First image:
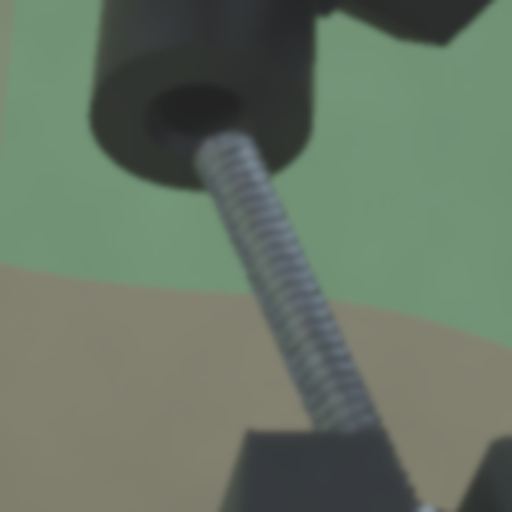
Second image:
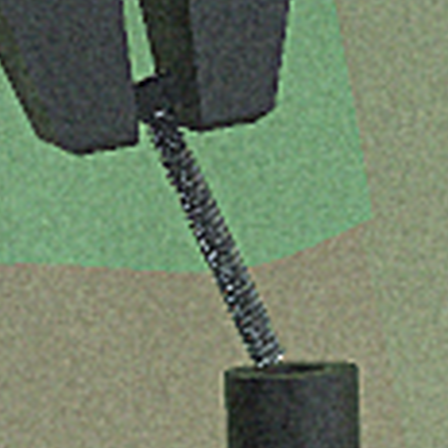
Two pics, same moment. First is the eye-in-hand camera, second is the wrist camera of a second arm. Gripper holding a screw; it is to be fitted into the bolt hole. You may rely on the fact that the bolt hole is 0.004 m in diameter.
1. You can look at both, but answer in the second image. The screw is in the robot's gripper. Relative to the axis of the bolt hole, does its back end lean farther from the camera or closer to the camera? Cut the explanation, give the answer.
Closer

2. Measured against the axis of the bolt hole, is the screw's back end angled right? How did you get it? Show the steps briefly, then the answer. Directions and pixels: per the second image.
Leading end at (270, 361)
20 mm back along its center line: (166, 134)
If it were straight, that would be at (260, 112)
The difference has a component of 93.6 px left
At about 12.77 px/mm, that's 93.6 / 12.77 = 7.3 mm
Its back end leans asin(7.3 / 20) = 21° that way, so its leading end points right
So: No

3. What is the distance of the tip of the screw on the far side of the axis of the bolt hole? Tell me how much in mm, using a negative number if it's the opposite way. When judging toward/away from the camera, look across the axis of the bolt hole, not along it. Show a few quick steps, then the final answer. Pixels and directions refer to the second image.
The second image: leading end at (270, 361), bolt hole at (291, 369)
The first image: leading end at (223, 150), bolt hole at (199, 121)
Let g be the gap along the axis, d the offset away from the second image's camera, and s the offset to the right in the second image
s ≈ -1.7 mm
In the second image it looks 0.7 mm out along the axis: 0.99 g + 0.13 d = 0.7
In the first image it looks 1.3 mm out along the axis: 0.75 g + 0.61 d - 0.26 s = 1.3
Solving: g = 0.6 mm, d = 0.6 mm
So: 0.6
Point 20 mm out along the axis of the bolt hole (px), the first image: (172, 475)
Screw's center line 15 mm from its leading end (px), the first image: (338, 404)
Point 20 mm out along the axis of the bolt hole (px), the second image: (281, 119)
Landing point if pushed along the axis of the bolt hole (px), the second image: (270, 369)
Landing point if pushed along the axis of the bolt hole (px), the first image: (223, 141)
